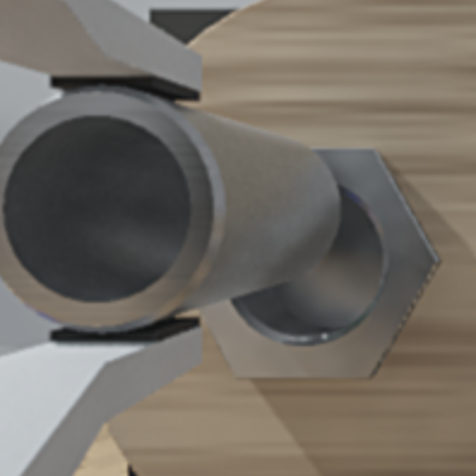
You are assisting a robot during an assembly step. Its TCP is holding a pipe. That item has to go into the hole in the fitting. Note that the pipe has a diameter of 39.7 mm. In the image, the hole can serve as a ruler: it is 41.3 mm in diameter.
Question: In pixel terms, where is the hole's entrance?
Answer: (305, 261)
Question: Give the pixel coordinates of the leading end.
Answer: (265, 209)
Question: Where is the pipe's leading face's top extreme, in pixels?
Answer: (270, 134)
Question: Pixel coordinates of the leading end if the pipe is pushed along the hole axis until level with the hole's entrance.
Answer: (273, 210)
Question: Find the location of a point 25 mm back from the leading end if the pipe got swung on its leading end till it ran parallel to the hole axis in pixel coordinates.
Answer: (217, 200)
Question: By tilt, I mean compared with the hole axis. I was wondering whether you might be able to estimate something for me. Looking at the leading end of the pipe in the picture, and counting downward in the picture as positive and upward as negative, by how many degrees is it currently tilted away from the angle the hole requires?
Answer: -4.2°
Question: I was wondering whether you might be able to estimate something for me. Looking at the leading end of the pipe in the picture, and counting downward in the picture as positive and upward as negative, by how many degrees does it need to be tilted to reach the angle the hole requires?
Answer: +4.2°
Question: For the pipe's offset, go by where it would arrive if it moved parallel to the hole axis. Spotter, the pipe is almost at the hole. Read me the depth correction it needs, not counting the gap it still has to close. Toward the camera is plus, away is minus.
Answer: +10 mm
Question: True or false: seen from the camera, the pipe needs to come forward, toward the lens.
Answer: True
